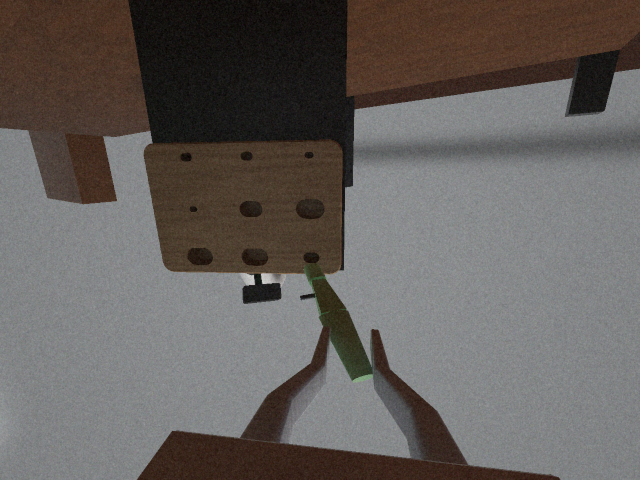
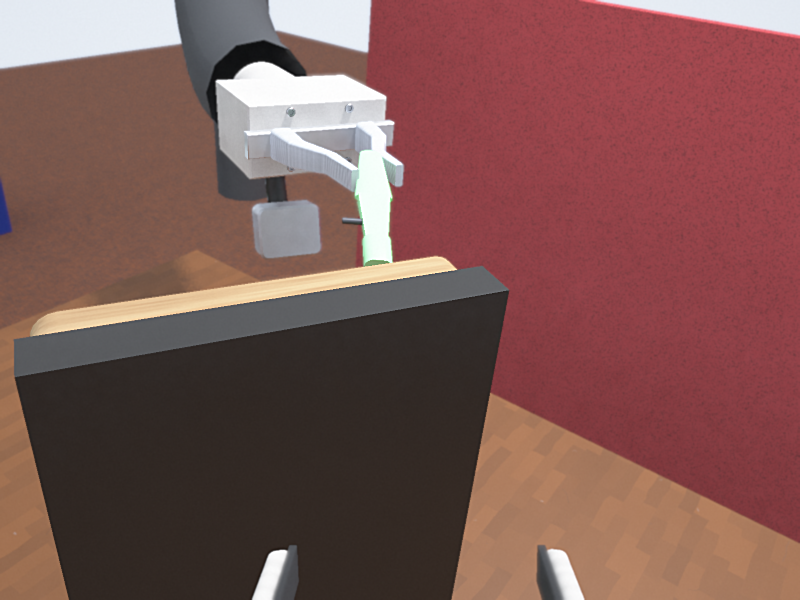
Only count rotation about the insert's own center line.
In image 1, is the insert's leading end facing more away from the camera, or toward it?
away
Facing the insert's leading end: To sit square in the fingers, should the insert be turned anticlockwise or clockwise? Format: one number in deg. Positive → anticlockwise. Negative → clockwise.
-3
